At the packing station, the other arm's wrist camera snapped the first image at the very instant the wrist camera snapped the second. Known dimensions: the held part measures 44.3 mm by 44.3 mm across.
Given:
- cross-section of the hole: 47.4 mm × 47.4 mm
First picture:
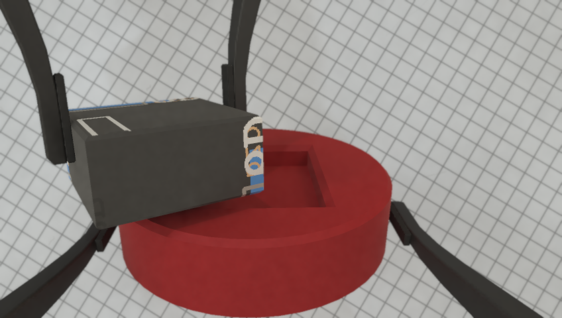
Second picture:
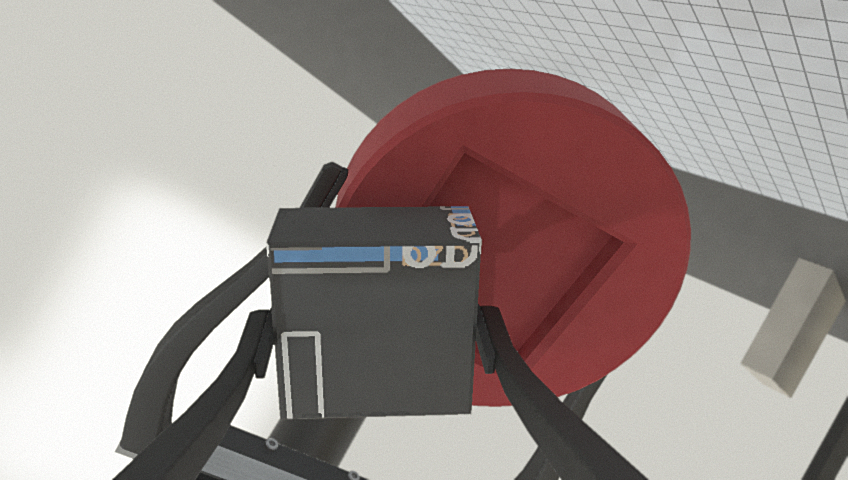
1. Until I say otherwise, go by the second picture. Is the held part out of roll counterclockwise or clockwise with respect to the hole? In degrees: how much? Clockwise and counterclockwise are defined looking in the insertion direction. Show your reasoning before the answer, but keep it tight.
Across its leading end, its midline runs from (289, 290) to (460, 288)
Matched to the hole, that would run from (298, 251) to (447, 324)
So it's rolled about 30° counterclockwise
Answer: Counterclockwise, 30°
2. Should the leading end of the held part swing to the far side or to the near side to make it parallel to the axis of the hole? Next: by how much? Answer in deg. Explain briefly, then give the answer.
If it were straight, the held part would be seen about 33° from end-on
It's seen about 27° from end-on
Its back end leans 33 - 27 = 6° to the near side, so its leading end points to the far side
Answer: Near side, 6°
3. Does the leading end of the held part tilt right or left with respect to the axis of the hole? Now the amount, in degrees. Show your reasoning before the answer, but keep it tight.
Leading end at (375, 289)
20 mm back along its center line: (375, 331)
If it were straight, that would be at (372, 338)
The difference has a component of 4.2 px right
At about 4.51 px/mm, that's 4.2 / 4.51 = 0.9 mm
Its back end leans asin(0.9 / 20) = 3° that way, so its leading end points left
Answer: Left, 3°
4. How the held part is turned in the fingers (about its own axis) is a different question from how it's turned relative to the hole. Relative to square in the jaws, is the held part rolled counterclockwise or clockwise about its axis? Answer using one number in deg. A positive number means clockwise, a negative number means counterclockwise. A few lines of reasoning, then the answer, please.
Across its leading end, its midline runs from (289, 290) to (460, 288)
Square in the fingers, that would run from (289, 290) to (460, 288)
So it's rolled about 0°
Answer: 0
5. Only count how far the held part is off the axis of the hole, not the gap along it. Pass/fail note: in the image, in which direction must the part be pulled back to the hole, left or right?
Right
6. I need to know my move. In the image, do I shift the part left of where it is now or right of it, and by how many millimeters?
Right of it, 29.8 mm
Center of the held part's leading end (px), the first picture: (161, 186)
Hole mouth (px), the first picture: (246, 171)
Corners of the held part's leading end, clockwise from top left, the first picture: (72, 180), (200, 158), (259, 192), (100, 229)
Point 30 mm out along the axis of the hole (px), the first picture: (244, 83)
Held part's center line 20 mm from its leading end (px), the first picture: (155, 119)
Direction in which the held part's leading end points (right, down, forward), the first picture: [0.02, 0.96, 0.27]
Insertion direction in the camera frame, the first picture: [0.00, 0.93, 0.36]
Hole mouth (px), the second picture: (493, 276)
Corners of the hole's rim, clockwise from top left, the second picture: (465, 155), (626, 246), (517, 376), (365, 305)
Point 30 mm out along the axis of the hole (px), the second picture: (511, 350)
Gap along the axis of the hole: 3.0 mm
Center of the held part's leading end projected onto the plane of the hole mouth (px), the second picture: (375, 283)
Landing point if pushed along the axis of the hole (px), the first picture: (162, 195)
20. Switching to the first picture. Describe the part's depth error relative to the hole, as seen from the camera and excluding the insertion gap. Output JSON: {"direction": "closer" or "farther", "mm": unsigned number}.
{"direction": "closer", "mm": 13.4}
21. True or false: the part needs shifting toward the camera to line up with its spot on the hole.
False
